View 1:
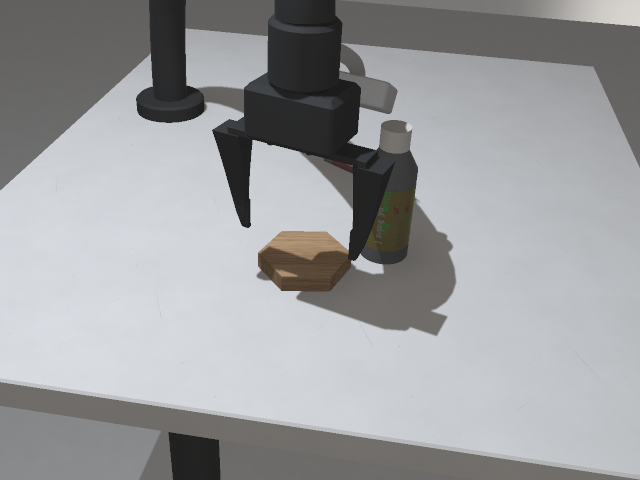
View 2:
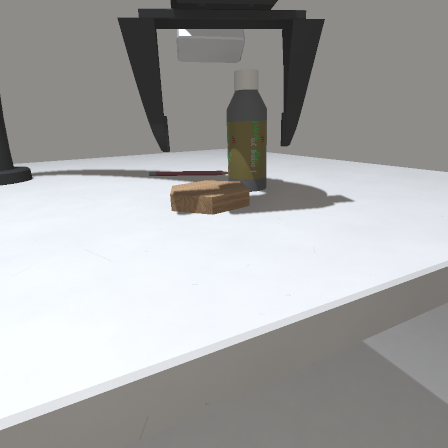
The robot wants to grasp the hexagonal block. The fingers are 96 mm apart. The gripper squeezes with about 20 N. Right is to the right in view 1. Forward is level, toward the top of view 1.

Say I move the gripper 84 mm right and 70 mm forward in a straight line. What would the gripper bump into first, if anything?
Nothing
